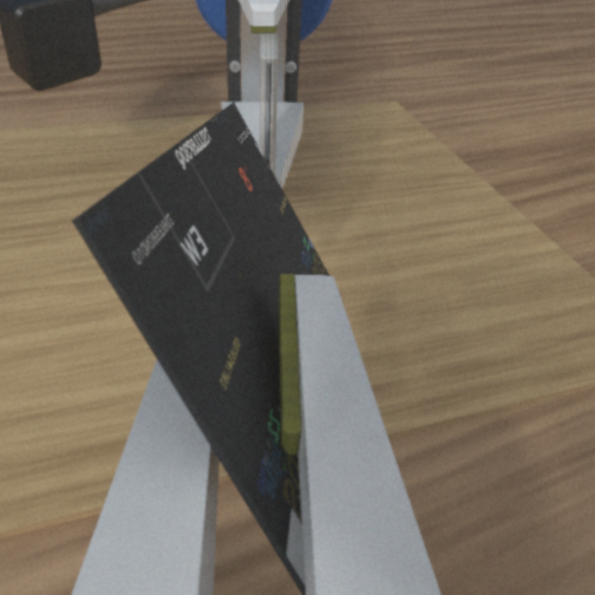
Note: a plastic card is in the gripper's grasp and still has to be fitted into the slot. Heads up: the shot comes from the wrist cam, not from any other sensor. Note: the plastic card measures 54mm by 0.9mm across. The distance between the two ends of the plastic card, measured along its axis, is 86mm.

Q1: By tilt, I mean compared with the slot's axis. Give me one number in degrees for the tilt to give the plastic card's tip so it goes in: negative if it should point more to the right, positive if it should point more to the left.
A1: +7°
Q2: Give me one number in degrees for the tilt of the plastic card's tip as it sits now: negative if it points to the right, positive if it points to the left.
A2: -7°
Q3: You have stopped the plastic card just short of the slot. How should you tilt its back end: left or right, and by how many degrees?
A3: Right, 7°
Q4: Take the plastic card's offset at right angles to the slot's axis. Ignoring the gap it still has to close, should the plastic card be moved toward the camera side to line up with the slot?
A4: No
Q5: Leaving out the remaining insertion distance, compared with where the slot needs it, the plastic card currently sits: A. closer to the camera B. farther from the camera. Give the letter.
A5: A
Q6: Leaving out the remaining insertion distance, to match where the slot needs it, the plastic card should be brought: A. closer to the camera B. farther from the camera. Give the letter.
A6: B
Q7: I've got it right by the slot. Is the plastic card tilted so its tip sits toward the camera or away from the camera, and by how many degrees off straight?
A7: Tip away from the camera, 21°
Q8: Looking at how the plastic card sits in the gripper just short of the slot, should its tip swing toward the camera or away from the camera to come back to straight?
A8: Its tip should swing 21° toward the camera.
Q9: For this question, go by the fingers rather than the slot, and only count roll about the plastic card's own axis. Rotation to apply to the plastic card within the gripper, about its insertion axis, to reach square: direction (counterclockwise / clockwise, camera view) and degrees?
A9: clockwise, 30°
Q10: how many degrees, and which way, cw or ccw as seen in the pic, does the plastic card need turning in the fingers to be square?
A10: 30° cw
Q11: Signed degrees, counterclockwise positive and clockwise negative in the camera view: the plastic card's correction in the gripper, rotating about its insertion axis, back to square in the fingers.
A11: -30°
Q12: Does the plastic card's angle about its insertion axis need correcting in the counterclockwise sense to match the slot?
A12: No.
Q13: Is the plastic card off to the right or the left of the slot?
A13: It's off to the right.
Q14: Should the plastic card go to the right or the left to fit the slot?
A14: It should go to the left.
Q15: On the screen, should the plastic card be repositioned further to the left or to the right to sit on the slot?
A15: It should be repositioned further to the left.
